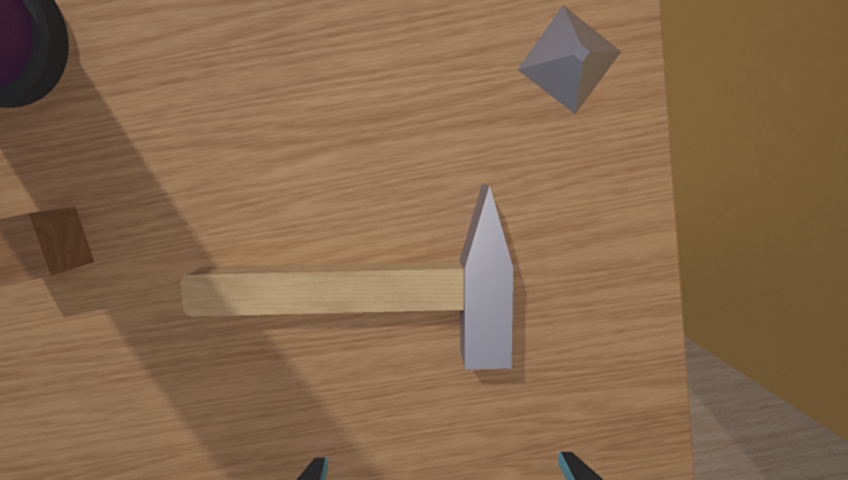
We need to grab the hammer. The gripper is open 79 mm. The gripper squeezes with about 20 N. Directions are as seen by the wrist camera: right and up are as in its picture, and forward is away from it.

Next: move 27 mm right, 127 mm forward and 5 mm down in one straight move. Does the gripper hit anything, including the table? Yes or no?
No
